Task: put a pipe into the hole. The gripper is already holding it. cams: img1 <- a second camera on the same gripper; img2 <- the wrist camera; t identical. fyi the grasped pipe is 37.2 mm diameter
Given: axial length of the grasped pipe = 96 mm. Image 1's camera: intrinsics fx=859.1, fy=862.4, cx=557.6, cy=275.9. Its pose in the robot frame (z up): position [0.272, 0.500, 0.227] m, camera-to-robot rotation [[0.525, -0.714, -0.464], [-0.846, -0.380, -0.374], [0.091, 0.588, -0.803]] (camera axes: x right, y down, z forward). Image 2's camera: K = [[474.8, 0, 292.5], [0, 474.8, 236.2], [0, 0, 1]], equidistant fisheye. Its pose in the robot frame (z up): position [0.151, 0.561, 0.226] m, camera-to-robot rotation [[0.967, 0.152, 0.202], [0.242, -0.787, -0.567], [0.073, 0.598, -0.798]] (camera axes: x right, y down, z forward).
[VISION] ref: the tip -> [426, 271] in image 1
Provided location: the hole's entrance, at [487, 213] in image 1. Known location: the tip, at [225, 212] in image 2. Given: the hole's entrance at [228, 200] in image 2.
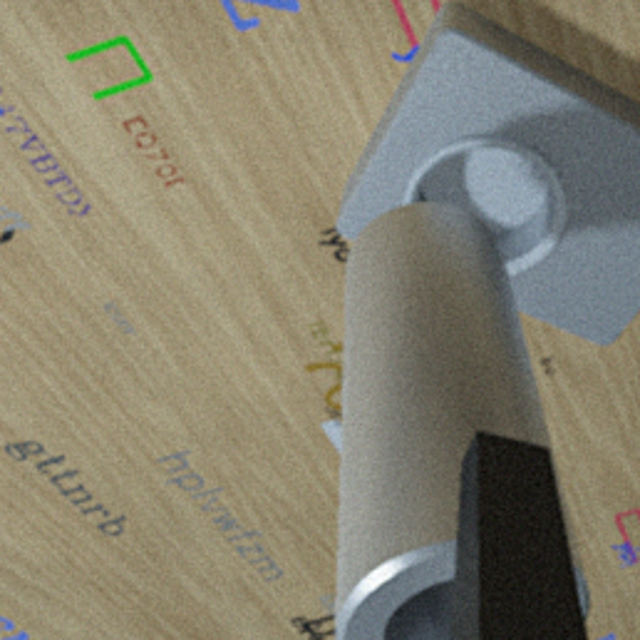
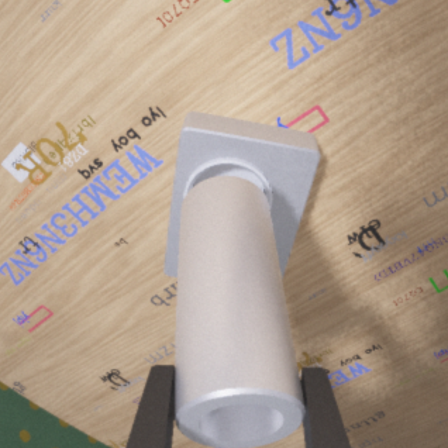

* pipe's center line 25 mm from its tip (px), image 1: [434, 335]
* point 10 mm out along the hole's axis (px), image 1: [488, 233]
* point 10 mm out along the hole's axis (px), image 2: [227, 211]
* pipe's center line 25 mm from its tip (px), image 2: [227, 253]
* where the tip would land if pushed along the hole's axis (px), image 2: [228, 172]
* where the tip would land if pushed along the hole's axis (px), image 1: [431, 195]
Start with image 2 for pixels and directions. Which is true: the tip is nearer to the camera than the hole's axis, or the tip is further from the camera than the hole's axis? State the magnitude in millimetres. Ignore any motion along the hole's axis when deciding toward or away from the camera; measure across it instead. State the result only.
16.1 mm nearer
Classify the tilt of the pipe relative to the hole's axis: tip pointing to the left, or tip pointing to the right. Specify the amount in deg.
5 deg left
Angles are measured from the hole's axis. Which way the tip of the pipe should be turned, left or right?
It should be turned to the right.
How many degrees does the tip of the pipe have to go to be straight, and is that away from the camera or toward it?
4°, away from the camera
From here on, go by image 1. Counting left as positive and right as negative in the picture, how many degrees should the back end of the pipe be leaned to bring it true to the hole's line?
5°
